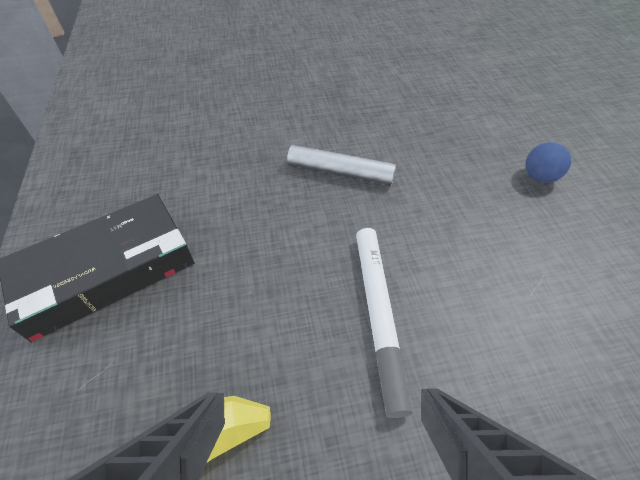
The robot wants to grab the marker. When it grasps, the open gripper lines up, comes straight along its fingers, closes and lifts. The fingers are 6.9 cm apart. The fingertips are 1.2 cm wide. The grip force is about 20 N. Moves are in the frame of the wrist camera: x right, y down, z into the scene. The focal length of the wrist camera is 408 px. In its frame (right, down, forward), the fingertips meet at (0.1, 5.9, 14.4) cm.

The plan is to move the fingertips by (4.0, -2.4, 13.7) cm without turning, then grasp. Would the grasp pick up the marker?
No.

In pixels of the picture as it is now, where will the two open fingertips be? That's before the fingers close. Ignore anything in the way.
(329, 291) and (429, 289)

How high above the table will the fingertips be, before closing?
2.5 cm

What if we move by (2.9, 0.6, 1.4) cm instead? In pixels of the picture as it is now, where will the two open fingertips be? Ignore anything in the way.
(307, 407) and (485, 404)

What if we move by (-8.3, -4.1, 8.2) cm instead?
(108, 273) and (233, 271)
